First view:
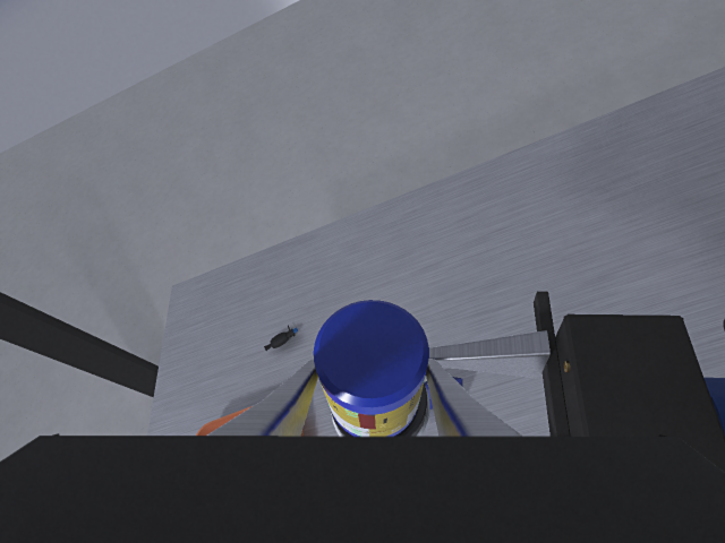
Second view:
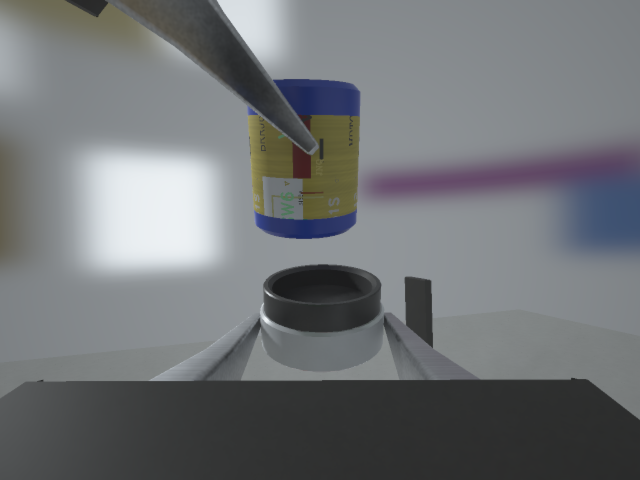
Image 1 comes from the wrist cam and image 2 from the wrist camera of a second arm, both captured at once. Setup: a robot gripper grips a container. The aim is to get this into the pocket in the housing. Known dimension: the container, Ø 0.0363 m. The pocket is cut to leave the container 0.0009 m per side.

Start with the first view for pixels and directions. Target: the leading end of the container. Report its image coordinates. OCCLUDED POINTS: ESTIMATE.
(374, 394)
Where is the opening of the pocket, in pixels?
(378, 397)
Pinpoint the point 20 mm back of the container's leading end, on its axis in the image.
(373, 377)
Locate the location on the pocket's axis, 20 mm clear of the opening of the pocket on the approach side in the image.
(373, 382)
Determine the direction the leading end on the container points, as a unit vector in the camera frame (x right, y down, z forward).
[0.02, 0.56, 0.83]
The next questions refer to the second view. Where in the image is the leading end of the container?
(306, 225)
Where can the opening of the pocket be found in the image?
(322, 281)
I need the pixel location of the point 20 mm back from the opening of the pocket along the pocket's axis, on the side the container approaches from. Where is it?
(322, 229)
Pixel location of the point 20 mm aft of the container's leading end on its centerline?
(305, 169)
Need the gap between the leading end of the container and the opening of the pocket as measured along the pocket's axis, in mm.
22
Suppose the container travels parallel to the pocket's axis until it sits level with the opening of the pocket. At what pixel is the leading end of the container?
(307, 282)
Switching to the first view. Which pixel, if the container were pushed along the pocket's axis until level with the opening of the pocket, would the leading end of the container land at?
(379, 410)
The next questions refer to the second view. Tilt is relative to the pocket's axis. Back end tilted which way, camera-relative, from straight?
Toward the camera.
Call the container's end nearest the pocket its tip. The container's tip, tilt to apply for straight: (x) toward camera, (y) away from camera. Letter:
x
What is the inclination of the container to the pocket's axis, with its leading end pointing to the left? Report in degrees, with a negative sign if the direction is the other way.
0
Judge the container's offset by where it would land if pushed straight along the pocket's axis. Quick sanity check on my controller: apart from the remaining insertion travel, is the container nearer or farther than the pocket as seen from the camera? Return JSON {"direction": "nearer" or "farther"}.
{"direction": "nearer"}
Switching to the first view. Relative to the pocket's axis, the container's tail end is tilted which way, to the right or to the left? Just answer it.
Right
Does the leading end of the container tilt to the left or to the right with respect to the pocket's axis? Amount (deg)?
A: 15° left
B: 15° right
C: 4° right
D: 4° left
D
